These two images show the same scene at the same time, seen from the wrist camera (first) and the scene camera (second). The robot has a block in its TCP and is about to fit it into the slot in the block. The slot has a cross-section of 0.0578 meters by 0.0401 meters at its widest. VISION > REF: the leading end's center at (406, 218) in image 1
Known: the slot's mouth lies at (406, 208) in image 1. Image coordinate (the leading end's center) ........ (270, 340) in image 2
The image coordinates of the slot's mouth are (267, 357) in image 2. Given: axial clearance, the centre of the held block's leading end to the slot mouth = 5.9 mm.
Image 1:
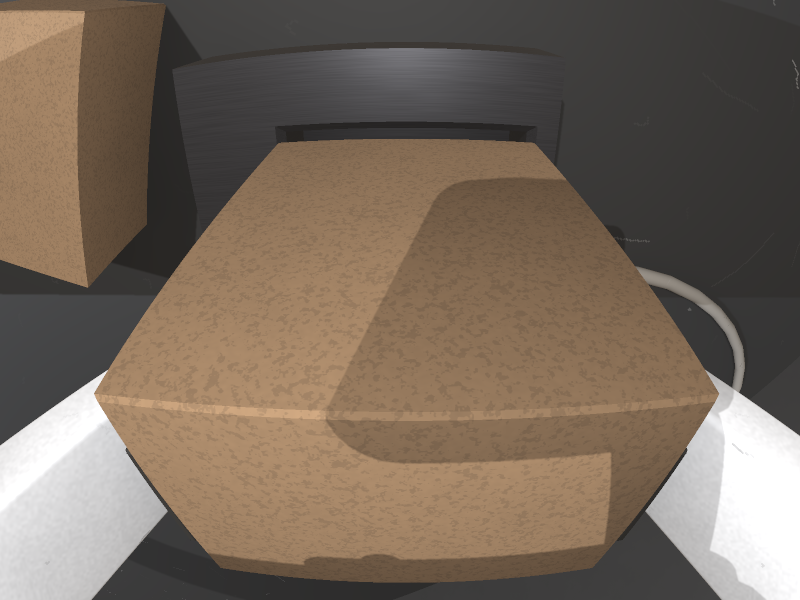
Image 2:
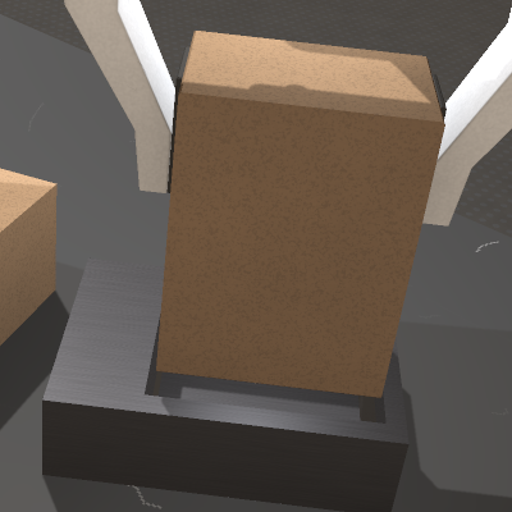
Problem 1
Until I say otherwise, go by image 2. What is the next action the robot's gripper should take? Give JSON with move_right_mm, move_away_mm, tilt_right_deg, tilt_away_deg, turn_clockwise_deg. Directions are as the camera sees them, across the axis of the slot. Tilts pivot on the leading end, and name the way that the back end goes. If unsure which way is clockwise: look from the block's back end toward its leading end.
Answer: {"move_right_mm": -0.1, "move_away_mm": 0.1, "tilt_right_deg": 0, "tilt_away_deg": 0, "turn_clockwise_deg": 0}
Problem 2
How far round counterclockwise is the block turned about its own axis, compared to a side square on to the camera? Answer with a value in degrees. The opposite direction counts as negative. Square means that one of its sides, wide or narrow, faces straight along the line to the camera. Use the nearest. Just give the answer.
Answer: 4
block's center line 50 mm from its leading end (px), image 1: (406, 367)
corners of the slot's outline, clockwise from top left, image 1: (283, 133), (528, 133), (511, 276), (301, 276)
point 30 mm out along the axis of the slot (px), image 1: (406, 272)
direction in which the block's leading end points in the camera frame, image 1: [0.00, -0.58, 0.81]
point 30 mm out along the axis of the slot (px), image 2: (281, 263)
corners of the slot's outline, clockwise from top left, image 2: (169, 303), (369, 327), (377, 417), (152, 390)
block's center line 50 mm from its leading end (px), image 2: (295, 173)
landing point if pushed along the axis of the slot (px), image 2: (267, 357)
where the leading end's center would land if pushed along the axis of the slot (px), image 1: (406, 208)
